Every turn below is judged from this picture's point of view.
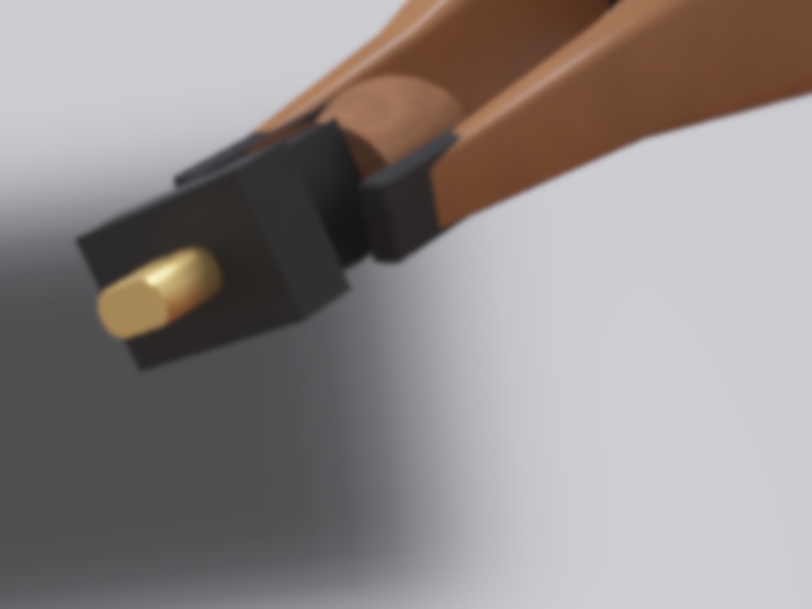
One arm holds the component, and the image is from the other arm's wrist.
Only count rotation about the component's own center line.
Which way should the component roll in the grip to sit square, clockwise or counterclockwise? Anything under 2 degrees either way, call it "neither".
Clockwise
